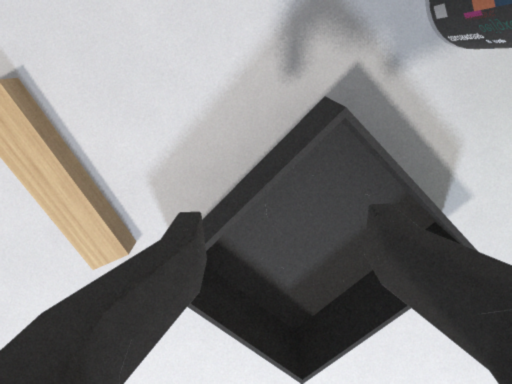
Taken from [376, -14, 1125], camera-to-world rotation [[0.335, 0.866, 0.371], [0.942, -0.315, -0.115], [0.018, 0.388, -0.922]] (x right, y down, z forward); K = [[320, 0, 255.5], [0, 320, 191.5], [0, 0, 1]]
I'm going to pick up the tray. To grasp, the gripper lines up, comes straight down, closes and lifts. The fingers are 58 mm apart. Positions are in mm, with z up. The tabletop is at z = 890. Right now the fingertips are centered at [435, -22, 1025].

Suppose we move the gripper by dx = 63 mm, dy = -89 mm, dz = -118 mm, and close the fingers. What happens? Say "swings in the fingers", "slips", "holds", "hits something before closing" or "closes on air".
holds

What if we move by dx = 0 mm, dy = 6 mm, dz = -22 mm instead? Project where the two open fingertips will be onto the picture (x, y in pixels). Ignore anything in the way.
[224, 206] and [362, 200]

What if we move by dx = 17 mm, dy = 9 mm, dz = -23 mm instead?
[244, 235] and [376, 230]

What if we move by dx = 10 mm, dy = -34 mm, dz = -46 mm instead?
[162, 225] and [275, 221]

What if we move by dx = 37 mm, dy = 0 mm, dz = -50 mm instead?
[242, 244] and [349, 240]
